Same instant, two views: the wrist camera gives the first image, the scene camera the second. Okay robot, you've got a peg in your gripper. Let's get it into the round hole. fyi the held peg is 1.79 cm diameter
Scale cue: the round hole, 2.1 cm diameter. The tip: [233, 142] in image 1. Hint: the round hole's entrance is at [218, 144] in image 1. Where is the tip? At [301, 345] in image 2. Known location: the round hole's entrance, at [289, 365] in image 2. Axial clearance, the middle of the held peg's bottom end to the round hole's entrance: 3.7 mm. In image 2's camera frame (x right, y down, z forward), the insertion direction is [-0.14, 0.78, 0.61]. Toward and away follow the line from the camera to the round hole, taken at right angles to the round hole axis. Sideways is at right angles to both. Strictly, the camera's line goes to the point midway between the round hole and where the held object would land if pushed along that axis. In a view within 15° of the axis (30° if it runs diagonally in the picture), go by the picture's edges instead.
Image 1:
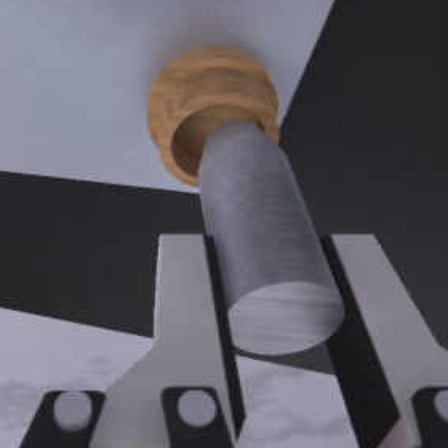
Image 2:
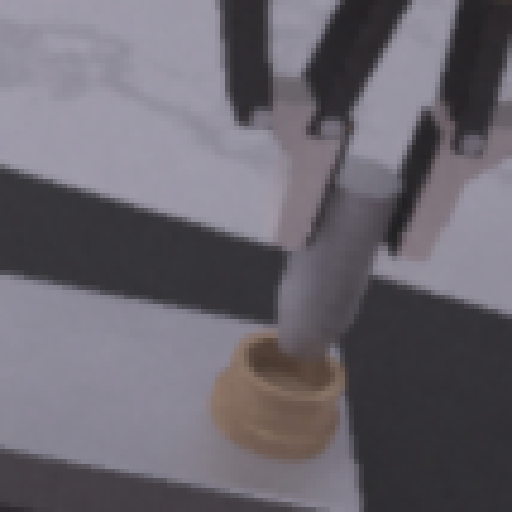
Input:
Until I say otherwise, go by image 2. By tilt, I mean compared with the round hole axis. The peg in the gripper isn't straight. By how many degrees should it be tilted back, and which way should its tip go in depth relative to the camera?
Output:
1.5°, tip away from the camera
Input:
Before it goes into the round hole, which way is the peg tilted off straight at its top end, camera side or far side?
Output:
Far side
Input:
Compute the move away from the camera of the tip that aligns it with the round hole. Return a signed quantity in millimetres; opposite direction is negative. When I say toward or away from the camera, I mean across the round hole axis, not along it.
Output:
-3.9
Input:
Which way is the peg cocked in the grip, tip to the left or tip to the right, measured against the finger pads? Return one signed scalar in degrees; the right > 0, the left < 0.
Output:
0.0
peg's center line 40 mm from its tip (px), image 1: [274, 288]
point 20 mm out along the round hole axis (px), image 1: [232, 206]
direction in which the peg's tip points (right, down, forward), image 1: [0.00, -0.67, 0.75]
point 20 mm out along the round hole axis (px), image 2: [315, 296]
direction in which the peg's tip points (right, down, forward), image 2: [-0.14, 0.80, 0.59]
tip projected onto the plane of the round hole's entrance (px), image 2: [296, 358]
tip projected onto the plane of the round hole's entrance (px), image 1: [231, 132]
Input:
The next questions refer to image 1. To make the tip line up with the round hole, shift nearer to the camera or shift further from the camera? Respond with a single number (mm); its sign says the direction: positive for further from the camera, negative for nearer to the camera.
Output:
+2.2
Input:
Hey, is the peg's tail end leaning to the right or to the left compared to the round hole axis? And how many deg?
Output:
right, 0.5 degrees
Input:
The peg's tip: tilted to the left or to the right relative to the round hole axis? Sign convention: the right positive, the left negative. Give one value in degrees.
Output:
-0.5
